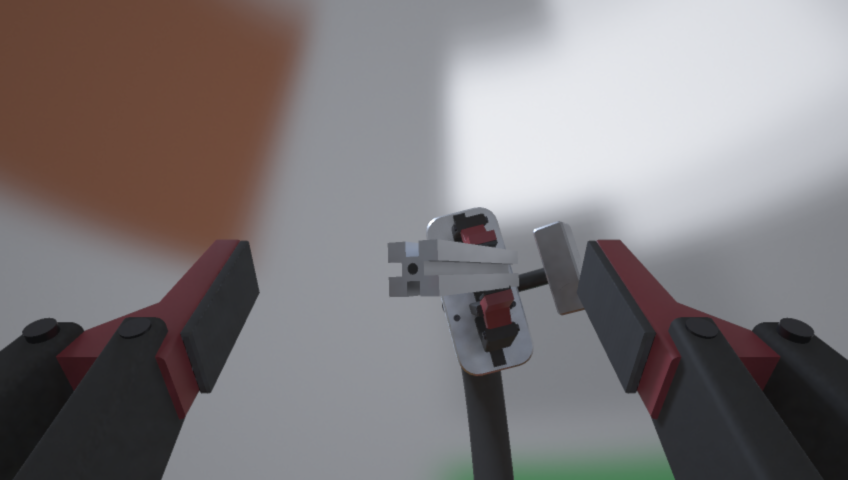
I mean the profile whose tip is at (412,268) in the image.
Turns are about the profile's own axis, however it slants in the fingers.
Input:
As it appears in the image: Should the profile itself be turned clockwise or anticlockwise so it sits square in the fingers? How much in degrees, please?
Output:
anticlockwise, 14°

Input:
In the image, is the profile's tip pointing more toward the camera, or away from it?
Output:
toward

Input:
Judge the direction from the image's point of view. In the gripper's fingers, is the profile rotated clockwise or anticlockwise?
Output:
clockwise

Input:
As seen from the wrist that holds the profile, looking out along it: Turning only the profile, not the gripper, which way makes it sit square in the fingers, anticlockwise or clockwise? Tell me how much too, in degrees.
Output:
clockwise, 14°
